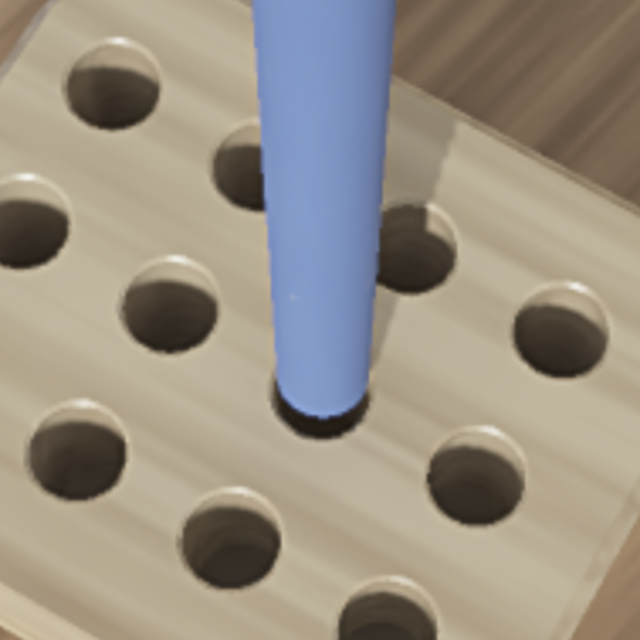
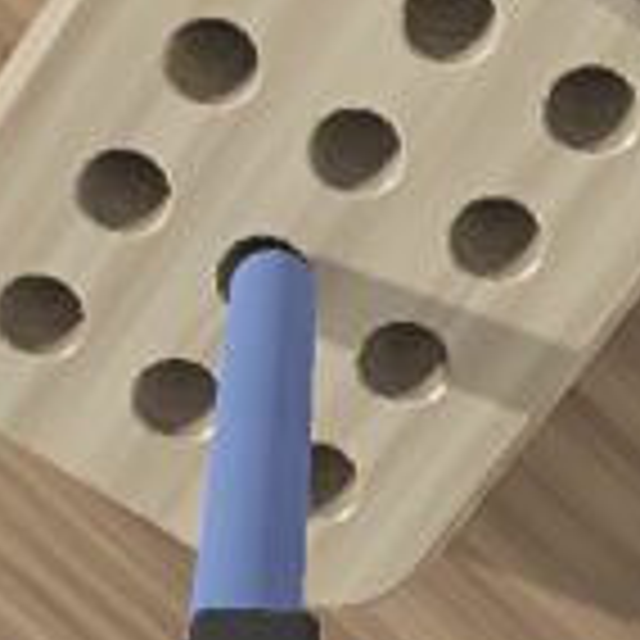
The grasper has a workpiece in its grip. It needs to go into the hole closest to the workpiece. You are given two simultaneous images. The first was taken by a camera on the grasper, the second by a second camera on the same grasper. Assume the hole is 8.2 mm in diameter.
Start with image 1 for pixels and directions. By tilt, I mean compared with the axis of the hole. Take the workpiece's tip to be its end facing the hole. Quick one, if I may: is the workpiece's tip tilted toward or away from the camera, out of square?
Toward
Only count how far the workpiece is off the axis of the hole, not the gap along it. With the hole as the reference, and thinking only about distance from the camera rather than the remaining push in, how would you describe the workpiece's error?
Further from the camera than the target
